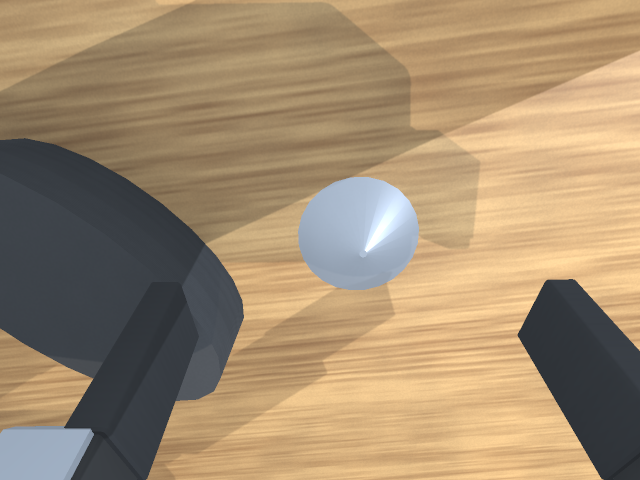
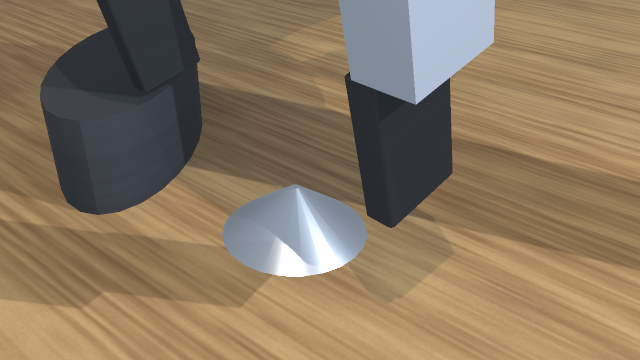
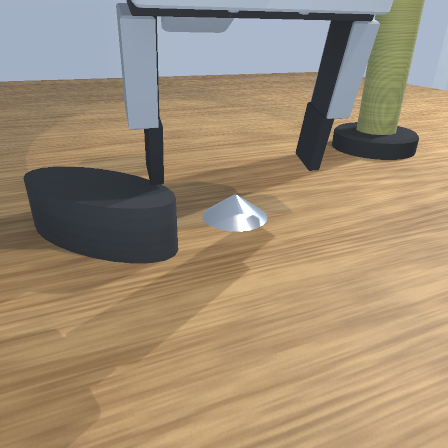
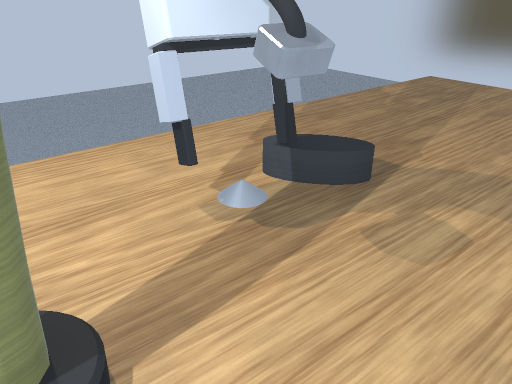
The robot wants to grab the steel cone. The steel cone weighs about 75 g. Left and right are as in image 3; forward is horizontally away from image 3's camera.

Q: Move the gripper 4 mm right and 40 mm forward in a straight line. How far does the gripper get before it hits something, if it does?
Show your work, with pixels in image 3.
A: Path of the gripper's tip: (234, 167) to (239, 149)
Height above the table: 39 mm to 39 mm
Nothing is in the way.
Answer: All the way
